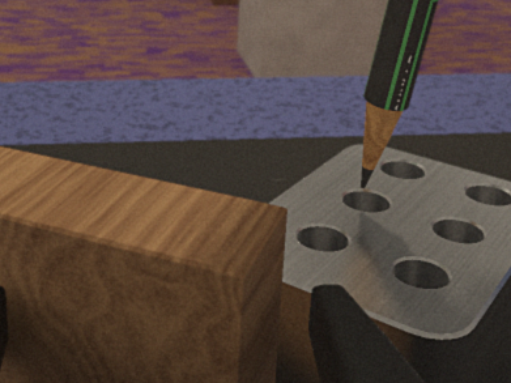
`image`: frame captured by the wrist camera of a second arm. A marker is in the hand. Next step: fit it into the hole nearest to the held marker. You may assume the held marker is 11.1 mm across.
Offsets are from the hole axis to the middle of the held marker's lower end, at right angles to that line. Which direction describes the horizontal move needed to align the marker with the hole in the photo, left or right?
Right
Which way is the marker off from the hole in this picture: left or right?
left
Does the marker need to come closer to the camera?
No.
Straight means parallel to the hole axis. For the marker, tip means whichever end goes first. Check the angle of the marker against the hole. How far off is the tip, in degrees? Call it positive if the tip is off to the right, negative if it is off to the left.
-8°
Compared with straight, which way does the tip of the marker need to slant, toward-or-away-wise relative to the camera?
Toward the camera
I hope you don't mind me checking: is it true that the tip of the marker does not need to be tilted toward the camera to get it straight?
No
